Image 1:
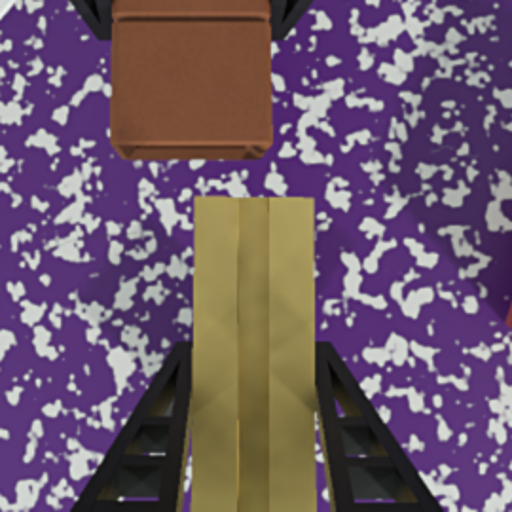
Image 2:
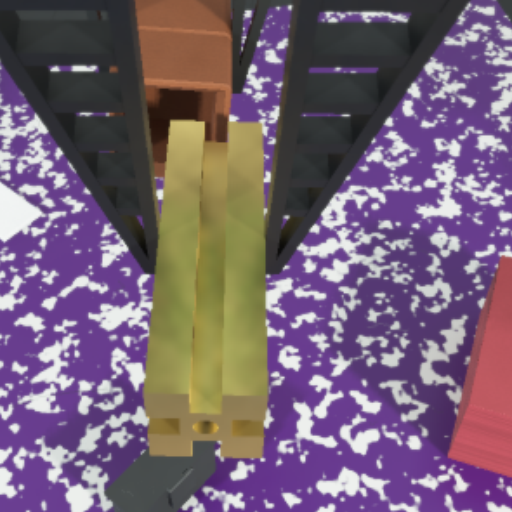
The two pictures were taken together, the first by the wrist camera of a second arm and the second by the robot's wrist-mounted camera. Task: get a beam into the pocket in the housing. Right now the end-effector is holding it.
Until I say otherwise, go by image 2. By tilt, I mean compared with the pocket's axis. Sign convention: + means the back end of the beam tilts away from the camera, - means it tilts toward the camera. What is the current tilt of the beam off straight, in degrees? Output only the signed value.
+3
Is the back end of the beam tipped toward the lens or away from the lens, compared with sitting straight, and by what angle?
Away from the lens, 3°
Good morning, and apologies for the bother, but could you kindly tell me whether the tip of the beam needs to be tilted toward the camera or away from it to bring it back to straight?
Away
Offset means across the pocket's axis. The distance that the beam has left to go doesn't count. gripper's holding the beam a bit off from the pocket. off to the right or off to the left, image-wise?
to the right
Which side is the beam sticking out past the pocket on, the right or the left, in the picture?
right
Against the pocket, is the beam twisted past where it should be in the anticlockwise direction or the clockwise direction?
anticlockwise
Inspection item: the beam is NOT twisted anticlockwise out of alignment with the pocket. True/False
False
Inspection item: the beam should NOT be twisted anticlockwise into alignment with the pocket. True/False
True
